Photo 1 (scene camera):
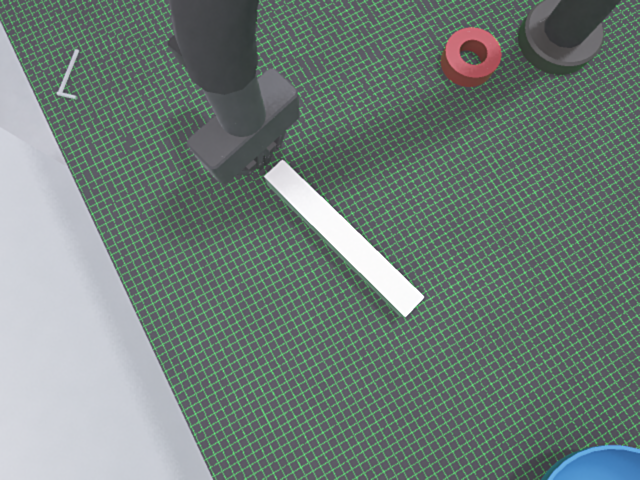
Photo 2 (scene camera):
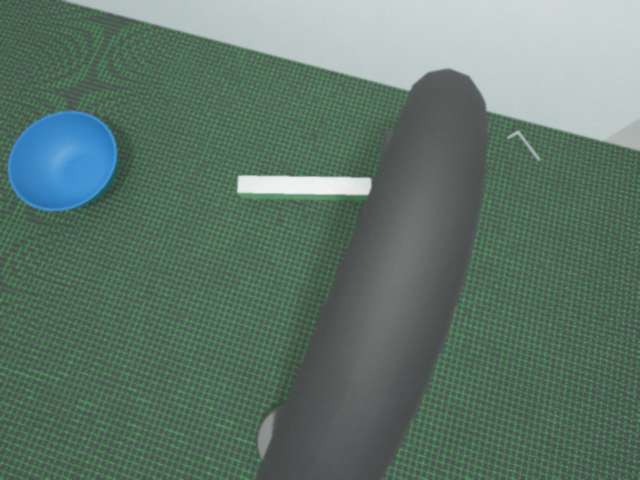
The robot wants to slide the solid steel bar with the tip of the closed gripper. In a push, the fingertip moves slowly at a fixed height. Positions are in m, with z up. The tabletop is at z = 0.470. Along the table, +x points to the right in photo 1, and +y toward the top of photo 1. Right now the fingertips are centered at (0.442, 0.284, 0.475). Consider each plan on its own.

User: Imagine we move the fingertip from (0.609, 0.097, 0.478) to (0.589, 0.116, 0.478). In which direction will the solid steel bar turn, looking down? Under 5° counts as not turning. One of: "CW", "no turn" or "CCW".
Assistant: no turn

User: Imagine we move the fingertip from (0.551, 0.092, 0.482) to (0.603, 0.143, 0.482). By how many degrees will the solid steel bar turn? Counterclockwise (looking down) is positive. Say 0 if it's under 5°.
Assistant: 23

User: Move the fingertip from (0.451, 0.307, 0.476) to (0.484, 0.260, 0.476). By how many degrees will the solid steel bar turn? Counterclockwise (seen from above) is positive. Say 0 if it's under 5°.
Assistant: 0

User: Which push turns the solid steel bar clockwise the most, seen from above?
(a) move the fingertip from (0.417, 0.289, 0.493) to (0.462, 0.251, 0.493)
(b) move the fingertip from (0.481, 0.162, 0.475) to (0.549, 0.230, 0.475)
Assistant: (b)

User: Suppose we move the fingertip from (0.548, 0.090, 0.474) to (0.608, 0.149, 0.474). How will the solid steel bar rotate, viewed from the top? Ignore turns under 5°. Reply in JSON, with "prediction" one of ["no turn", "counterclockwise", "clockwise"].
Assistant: {"prediction": "counterclockwise"}

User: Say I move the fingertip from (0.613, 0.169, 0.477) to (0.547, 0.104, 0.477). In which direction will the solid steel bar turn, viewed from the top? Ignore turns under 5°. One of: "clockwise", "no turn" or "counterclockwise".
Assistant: clockwise
